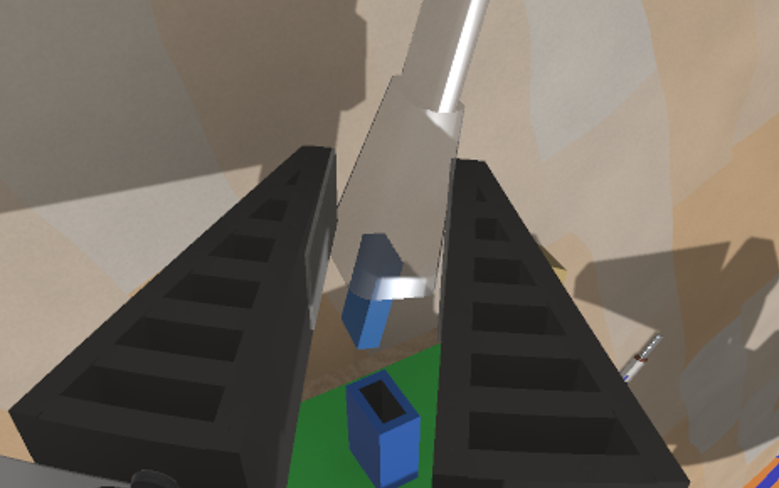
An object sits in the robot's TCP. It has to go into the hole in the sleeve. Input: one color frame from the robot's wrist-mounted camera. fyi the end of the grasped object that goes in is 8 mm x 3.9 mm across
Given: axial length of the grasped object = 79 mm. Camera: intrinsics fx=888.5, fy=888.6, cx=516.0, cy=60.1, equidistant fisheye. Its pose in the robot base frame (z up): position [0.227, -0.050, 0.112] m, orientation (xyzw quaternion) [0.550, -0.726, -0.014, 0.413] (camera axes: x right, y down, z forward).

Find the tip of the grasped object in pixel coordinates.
(359, 333)

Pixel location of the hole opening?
(382, 401)

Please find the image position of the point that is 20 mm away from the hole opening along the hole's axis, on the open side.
(381, 327)

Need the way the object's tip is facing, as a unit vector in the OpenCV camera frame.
[-0.30, 0.89, 0.35]

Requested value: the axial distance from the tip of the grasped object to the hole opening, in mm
11

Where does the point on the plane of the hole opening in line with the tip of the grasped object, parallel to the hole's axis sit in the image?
(360, 372)

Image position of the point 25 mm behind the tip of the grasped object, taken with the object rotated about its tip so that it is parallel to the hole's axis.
(356, 226)

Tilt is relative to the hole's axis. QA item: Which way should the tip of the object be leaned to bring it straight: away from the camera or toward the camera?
The tip should be leaned 9° away from the camera.

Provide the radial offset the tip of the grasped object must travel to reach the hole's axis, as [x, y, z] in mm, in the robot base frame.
[0.0, -0.2, 7.4]

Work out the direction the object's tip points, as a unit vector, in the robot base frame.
[-0.90, 0.44, 0.02]

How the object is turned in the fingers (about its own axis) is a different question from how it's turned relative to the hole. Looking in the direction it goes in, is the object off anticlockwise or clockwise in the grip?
anticlockwise

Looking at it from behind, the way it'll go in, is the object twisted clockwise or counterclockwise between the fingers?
counterclockwise

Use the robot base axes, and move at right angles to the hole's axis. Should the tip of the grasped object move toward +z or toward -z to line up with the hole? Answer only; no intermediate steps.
+z

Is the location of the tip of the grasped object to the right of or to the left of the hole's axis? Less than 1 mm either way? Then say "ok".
Left

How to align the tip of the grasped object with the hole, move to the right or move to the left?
Right

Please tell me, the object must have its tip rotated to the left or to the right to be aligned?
To the right.

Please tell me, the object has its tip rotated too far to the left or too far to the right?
Too far to the left.

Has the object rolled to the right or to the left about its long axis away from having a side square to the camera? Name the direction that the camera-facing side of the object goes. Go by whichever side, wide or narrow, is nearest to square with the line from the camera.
Right

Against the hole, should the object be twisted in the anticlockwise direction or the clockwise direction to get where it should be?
anticlockwise

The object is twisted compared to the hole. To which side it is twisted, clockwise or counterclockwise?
Clockwise

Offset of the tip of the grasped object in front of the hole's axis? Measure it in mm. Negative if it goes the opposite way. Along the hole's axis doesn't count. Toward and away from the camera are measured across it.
-6

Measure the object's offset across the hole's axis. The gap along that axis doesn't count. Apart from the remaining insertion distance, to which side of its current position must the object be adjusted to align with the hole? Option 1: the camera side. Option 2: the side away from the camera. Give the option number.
1

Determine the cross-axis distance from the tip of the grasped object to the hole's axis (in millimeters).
7
